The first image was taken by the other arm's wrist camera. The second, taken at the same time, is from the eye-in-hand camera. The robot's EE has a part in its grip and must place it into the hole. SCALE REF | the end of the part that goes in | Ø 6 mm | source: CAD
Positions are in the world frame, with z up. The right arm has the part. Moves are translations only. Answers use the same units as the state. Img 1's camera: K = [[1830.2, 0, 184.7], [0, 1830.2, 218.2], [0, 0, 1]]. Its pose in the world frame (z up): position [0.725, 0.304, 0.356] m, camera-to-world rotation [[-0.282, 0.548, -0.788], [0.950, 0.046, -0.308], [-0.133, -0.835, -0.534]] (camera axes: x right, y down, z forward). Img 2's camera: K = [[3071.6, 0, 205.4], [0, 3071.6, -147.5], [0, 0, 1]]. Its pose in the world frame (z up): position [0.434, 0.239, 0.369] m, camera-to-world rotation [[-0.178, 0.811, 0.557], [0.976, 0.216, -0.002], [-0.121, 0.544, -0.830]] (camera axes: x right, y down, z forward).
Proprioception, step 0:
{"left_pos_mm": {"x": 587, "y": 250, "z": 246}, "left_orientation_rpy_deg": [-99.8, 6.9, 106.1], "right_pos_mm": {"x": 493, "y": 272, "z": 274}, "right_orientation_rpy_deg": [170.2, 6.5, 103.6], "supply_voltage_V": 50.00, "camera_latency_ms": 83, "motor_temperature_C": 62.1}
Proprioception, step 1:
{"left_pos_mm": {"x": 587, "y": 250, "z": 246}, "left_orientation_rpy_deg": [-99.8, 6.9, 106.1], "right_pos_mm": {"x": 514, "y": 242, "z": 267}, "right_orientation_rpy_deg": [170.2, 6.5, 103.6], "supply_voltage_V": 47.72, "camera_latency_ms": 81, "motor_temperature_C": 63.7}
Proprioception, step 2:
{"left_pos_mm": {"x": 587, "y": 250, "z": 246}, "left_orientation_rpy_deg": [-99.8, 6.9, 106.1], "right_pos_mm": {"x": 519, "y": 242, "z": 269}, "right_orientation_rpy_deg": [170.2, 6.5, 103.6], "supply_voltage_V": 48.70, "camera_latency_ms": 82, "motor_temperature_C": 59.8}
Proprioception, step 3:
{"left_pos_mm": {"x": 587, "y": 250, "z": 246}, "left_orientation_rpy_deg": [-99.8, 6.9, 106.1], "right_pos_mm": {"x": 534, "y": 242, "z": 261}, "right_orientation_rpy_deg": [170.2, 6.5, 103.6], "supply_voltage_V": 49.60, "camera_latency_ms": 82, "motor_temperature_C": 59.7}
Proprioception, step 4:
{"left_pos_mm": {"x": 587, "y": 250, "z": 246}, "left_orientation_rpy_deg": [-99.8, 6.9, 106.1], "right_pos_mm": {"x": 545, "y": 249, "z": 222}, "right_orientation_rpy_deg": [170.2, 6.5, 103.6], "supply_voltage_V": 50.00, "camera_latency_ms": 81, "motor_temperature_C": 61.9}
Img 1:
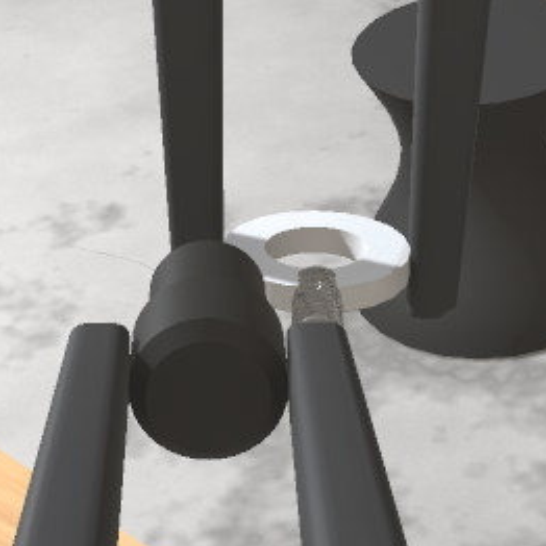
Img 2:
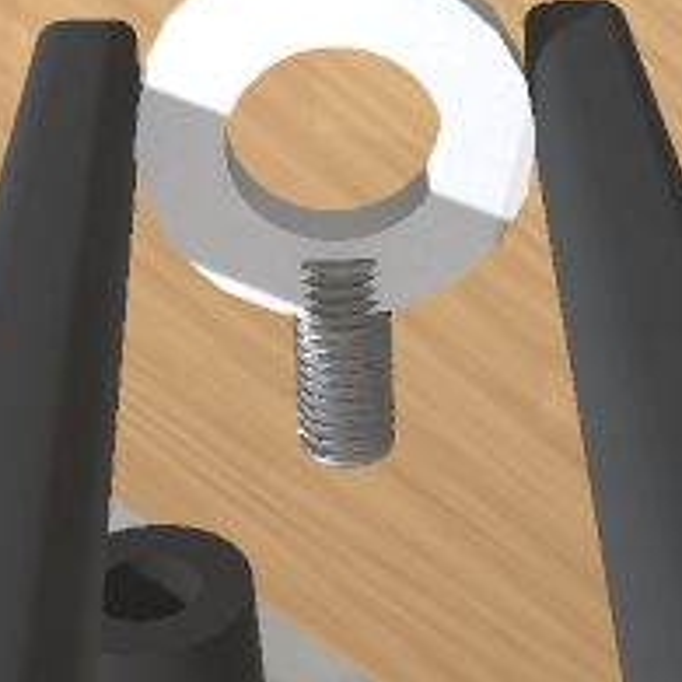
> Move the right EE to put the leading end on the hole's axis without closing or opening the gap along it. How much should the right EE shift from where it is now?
{"x": 2, "y": -11, "z": 9}

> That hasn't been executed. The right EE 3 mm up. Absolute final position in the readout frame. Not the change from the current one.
{"x": 545, "y": 249, "z": 225}

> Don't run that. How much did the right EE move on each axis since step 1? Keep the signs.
{"x": 31, "y": 7, "z": -45}

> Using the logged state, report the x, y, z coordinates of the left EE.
{"x": 587, "y": 250, "z": 246}
